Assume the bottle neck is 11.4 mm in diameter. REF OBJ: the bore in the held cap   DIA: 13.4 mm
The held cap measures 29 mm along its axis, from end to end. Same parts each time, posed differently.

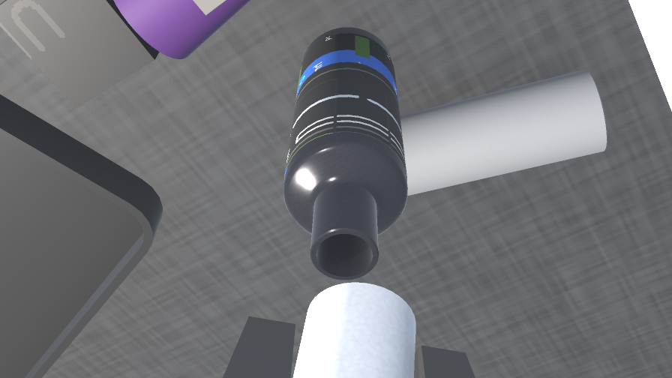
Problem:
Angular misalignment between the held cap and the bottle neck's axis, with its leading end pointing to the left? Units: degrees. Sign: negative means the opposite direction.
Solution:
-6.0

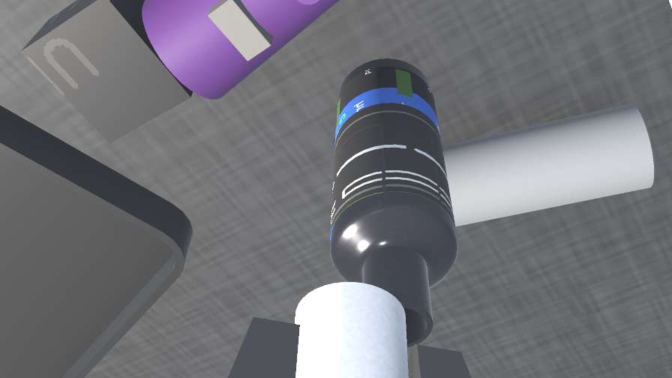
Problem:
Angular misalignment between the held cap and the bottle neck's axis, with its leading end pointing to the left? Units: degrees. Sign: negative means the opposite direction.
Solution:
-0.7

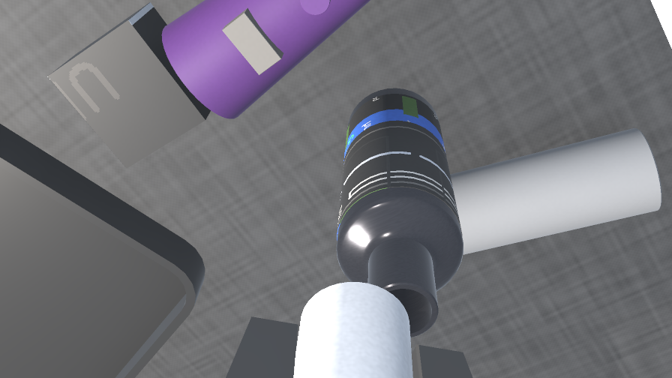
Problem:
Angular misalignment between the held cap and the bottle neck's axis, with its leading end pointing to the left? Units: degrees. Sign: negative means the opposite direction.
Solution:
0.0

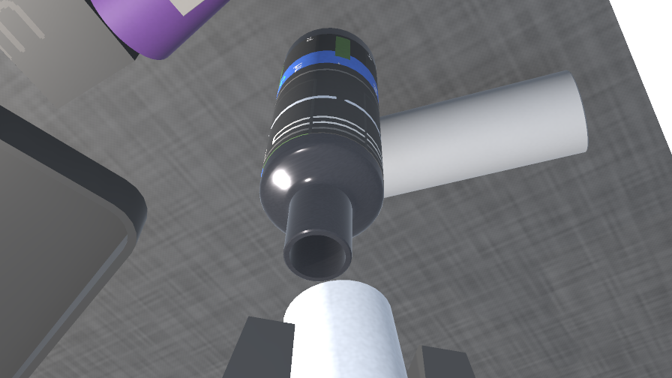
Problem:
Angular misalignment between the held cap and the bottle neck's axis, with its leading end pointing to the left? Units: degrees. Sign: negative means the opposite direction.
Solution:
6.7
